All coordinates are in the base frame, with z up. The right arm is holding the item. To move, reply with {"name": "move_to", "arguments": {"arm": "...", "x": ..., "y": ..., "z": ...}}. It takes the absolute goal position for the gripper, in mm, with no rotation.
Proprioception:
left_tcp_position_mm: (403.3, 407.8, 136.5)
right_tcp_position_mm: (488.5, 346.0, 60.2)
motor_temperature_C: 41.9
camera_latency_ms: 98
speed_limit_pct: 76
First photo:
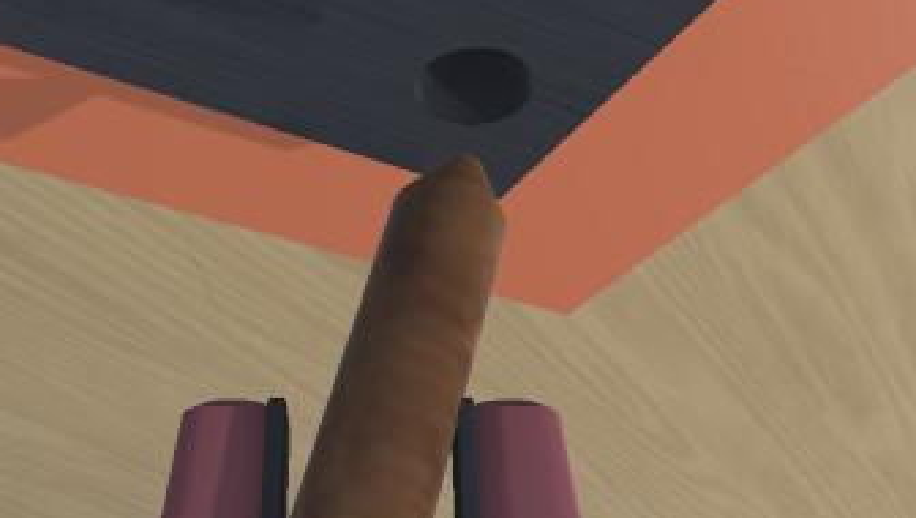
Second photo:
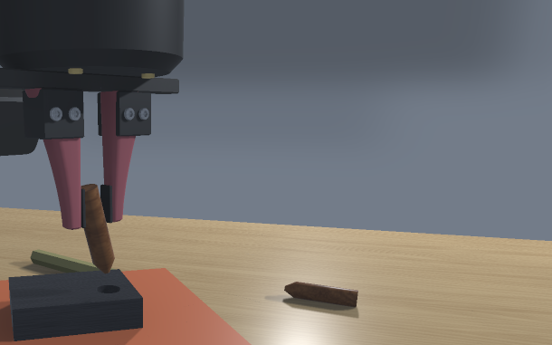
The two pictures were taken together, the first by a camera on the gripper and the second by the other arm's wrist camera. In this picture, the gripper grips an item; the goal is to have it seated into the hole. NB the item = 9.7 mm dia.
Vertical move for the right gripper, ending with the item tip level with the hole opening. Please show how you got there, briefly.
Now at (488.5, 346.0, 60.2)
Move by (0.0, 0.0, -8.1)
x: 488.5 + 0.0 = 488.5
y: 346.0 + 0.0 = 346.0
z: 60.2 - 8.1 = 52.1
Answer: {"name": "move_to", "arguments": {"arm": "right", "x": 488.5, "y": 346.0, "z": 52.1}}
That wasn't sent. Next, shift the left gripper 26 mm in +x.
{"name": "move_to", "arguments": {"arm": "left", "x": 429.3, "y": 407.8, "z": 136.5}}
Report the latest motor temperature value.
41.9 C
